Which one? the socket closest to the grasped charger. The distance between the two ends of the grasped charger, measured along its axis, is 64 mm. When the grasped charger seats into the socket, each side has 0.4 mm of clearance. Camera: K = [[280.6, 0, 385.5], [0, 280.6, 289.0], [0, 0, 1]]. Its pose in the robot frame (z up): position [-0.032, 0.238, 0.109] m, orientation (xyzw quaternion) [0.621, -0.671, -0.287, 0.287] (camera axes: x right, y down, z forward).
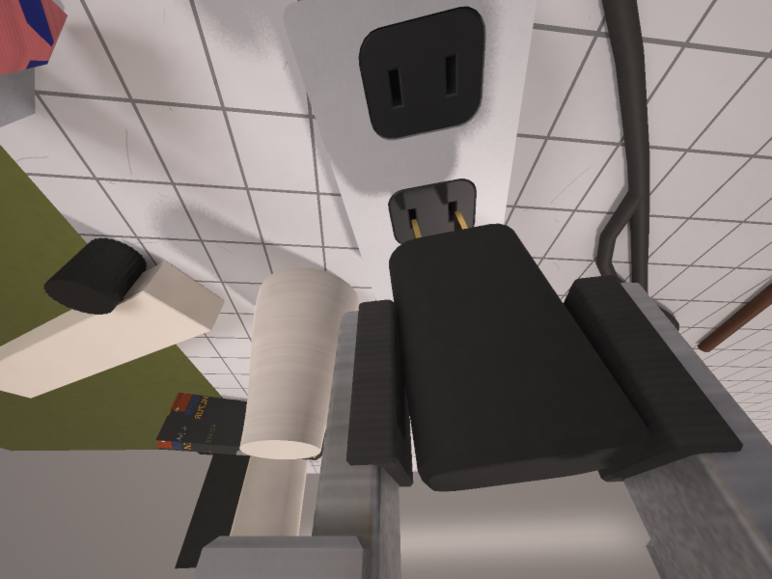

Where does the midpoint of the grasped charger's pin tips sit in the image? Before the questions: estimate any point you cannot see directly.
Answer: (435, 223)

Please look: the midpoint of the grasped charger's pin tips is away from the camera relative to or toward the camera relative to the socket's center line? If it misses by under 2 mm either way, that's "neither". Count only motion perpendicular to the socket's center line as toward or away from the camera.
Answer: neither

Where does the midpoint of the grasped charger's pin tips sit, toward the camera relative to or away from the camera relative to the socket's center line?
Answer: Toward

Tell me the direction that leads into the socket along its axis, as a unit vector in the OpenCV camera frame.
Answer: [-0.03, -0.74, 0.67]

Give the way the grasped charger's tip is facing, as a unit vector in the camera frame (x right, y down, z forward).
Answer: [-0.09, -0.73, 0.68]

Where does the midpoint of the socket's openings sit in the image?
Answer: (432, 215)

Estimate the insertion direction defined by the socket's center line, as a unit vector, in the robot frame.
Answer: [0.00, 0.00, -1.00]

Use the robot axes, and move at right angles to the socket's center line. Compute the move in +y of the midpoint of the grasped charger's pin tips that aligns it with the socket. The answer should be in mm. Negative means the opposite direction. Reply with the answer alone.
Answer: -0.2

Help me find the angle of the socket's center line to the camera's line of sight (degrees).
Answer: 35

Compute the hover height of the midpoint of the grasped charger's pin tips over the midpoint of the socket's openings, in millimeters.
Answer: 6.6

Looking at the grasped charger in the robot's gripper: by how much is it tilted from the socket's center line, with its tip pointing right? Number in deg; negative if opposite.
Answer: -4

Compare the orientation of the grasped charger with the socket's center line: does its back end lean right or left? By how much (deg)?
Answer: 4° right

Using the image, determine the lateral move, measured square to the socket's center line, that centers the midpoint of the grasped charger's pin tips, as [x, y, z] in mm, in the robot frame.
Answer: [-1.6, -0.2, 0.0]

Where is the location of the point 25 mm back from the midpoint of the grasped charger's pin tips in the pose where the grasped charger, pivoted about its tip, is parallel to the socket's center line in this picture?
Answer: (450, 283)

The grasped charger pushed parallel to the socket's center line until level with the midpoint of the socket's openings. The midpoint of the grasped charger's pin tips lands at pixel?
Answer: (432, 211)

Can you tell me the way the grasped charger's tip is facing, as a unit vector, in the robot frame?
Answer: [-0.01, 0.06, -1.00]

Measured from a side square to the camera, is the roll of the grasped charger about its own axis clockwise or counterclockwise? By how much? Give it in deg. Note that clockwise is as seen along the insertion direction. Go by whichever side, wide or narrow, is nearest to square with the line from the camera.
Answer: 14° clockwise
